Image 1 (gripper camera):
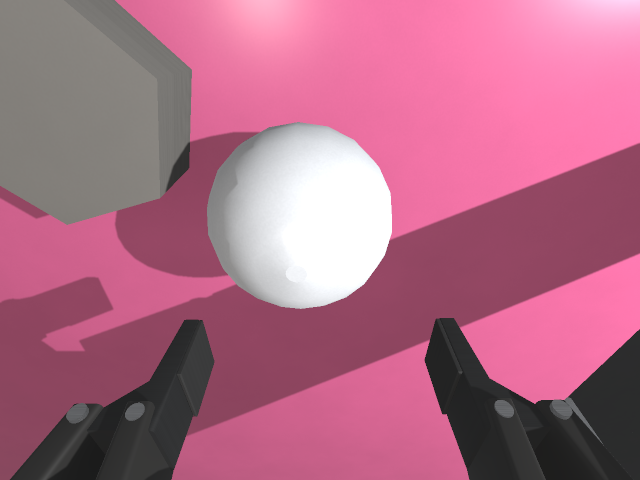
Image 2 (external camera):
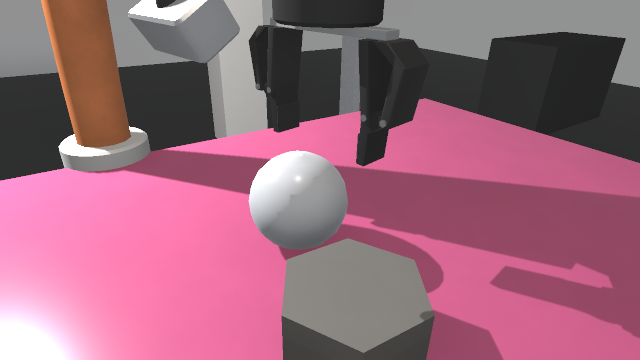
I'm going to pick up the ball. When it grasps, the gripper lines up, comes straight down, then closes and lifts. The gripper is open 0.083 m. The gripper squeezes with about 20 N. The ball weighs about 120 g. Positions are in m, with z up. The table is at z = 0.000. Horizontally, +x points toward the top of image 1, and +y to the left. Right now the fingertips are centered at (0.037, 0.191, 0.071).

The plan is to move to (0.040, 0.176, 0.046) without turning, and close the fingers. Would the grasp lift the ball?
No
